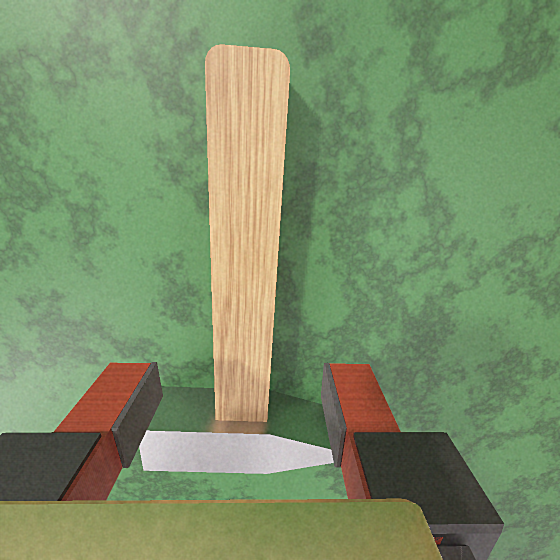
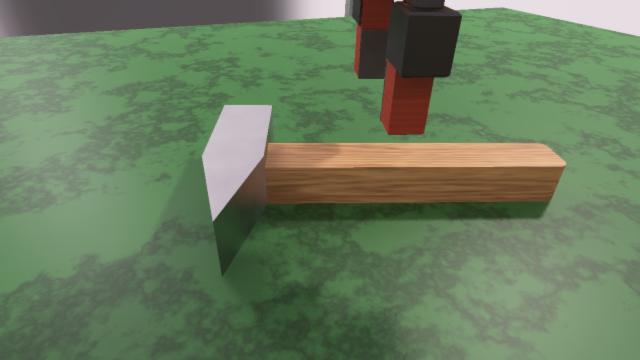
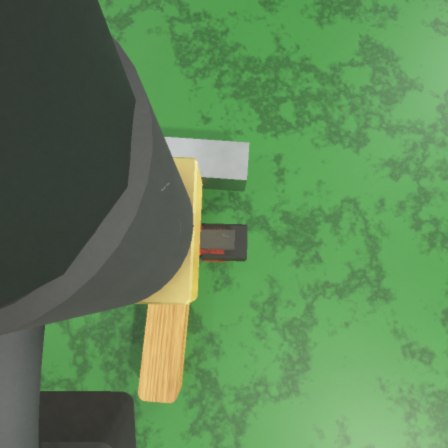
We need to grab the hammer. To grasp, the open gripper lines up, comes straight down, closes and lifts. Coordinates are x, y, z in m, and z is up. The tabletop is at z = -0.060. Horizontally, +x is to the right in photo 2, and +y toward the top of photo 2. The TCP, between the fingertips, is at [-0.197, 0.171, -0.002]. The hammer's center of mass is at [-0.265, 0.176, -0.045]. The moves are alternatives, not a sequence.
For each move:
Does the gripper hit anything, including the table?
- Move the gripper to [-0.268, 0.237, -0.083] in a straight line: Yes
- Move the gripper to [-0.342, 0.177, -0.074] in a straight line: Yes
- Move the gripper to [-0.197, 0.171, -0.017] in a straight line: No
